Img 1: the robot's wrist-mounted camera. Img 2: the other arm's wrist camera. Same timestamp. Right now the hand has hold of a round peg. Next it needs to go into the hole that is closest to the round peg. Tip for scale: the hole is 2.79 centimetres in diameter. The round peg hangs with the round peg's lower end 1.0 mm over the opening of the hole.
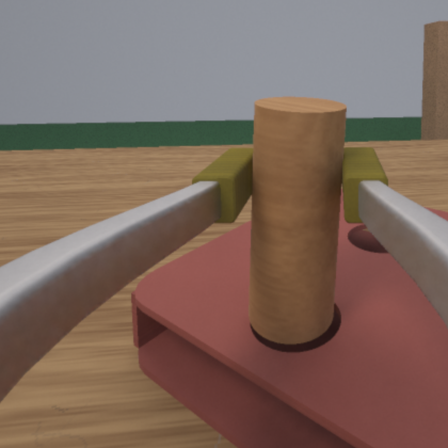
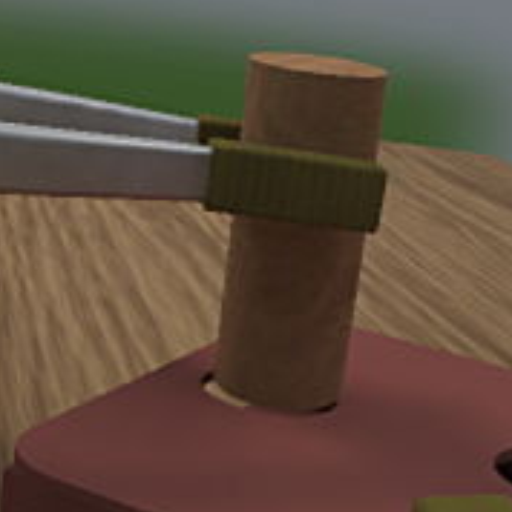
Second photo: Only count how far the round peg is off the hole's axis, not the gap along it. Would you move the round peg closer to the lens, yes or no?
Yes
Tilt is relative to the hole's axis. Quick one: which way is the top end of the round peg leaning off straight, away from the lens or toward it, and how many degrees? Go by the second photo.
Toward the lens, 3°
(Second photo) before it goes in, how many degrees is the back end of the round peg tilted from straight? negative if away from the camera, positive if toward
+3°
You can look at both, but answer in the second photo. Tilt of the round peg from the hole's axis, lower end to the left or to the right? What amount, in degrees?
Right, 2°
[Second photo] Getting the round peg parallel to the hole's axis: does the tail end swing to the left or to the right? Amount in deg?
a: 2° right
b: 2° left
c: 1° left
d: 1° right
a
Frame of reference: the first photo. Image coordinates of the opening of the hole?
(296, 317)
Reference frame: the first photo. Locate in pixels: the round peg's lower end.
(291, 310)
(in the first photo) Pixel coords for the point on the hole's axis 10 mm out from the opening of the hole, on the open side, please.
(295, 286)
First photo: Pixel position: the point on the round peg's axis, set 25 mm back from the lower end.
(294, 235)
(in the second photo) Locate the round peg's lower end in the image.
(277, 383)
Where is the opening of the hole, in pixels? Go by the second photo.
(270, 389)
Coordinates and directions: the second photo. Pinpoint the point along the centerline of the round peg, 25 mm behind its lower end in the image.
(293, 266)
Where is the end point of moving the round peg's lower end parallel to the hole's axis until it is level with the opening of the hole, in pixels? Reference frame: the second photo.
(277, 388)
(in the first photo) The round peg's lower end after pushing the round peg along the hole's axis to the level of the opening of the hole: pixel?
(291, 313)
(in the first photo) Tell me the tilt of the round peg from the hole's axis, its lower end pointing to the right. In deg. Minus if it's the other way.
-3
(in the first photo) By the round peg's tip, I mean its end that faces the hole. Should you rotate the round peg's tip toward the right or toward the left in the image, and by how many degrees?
Toward the right, 3°
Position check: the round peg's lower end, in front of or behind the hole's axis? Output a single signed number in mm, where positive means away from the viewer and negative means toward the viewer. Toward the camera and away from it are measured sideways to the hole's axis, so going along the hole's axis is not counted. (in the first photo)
+1.8
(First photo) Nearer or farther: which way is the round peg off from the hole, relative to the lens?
Farther
